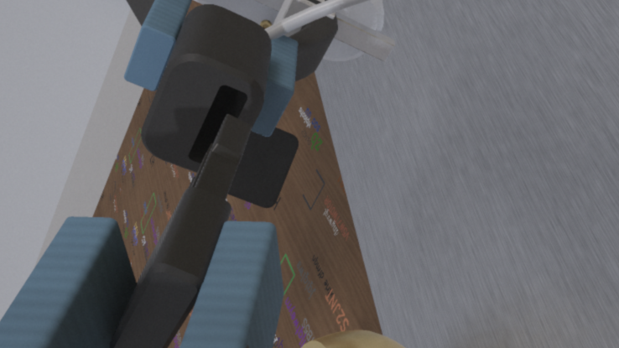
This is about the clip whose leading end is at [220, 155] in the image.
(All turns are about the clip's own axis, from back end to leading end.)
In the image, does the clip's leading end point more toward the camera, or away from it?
Away

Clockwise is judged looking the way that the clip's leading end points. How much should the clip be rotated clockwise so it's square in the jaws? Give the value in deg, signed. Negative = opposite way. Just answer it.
-31
